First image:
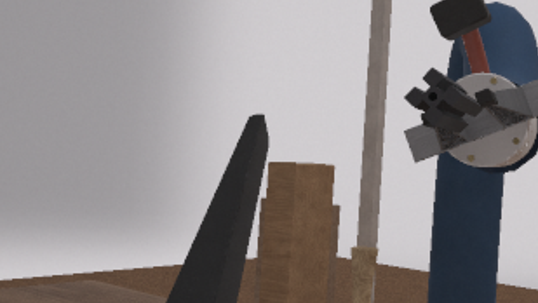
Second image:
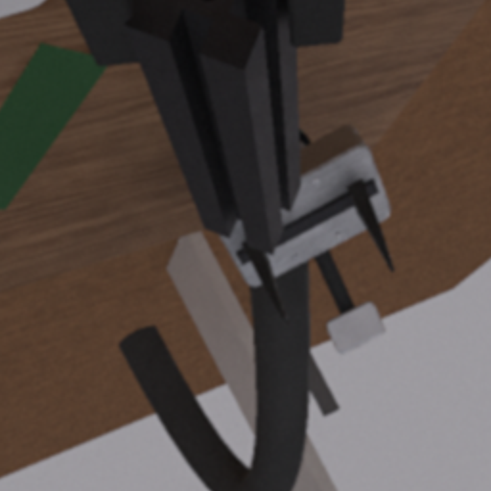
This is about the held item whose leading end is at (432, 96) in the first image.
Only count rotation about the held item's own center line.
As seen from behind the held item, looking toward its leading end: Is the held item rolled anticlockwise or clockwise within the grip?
clockwise
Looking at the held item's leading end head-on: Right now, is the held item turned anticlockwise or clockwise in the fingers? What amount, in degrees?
anticlockwise, 26.1 degrees
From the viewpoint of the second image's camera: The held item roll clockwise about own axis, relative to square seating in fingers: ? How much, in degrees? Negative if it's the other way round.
26.1
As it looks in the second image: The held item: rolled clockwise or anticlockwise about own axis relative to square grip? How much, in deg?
clockwise, 26.1 degrees
